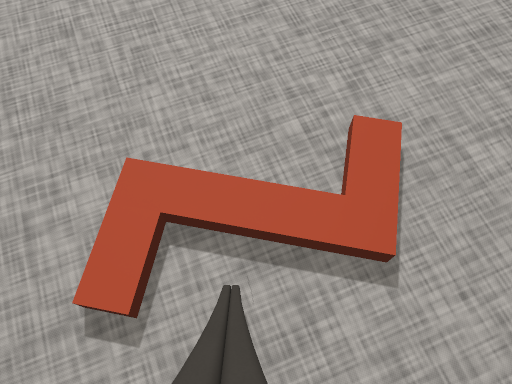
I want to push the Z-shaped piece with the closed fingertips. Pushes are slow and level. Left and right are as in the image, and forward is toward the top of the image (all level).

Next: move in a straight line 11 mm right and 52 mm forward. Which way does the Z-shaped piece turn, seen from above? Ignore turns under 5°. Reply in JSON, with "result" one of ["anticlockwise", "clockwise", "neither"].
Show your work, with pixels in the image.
The push goes from (231, 301) to (256, 190).
In the image, it goes mostly up.
The center of mass is at (253, 208).
The push's line passes through the center of mass.
Pushing up, through the center of mass, slides it with almost no turn.
Answer: {"result": "neither"}
